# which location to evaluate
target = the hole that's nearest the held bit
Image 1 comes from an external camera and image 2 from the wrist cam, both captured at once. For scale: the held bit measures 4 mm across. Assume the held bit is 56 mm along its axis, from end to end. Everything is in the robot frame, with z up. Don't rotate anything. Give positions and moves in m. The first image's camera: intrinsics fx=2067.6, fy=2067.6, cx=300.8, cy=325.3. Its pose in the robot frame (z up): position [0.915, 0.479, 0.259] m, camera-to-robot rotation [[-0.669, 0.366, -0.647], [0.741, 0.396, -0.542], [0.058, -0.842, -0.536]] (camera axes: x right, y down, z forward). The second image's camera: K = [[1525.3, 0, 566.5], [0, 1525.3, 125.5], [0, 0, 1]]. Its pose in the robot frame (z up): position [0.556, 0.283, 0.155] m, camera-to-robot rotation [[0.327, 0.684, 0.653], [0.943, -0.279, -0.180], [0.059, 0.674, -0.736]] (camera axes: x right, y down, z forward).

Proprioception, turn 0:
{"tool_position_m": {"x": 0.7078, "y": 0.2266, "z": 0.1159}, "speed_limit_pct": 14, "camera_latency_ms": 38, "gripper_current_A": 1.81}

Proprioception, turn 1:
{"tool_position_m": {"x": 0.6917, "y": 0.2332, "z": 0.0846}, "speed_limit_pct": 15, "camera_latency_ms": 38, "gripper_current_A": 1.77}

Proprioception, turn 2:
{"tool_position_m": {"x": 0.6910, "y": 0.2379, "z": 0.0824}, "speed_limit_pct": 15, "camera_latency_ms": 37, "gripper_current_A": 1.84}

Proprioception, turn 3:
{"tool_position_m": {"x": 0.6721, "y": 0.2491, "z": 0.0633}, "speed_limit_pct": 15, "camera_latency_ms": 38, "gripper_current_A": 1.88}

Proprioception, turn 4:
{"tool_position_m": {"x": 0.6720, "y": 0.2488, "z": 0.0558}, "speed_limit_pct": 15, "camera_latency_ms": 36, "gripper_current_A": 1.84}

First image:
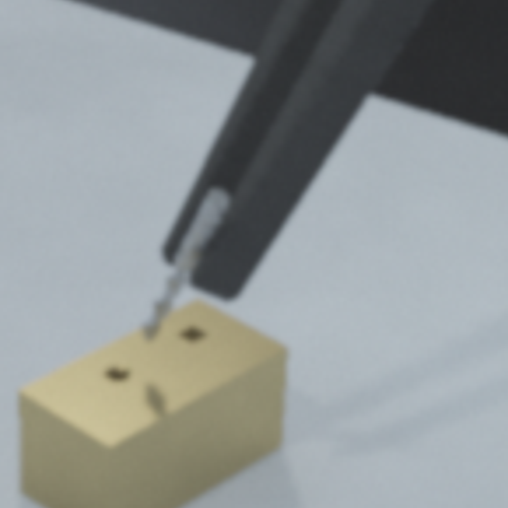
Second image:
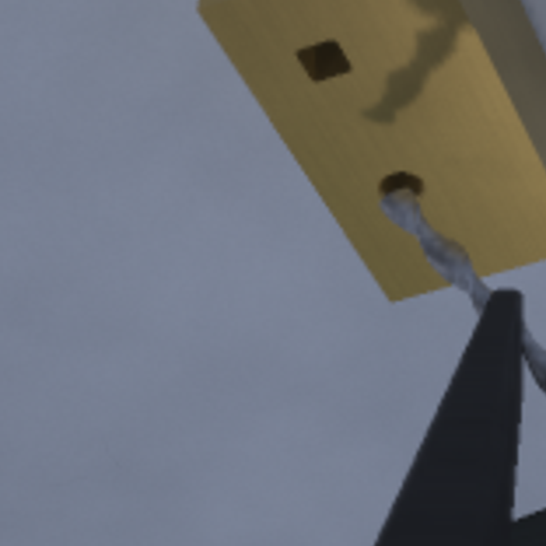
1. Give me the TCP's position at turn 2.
{"x": 0.6910, "y": 0.2379, "z": 0.0824}
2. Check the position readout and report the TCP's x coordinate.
0.6720
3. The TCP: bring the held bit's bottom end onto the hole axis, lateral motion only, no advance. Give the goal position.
{"x": 0.6782, "y": 0.2469, "z": 0.0558}
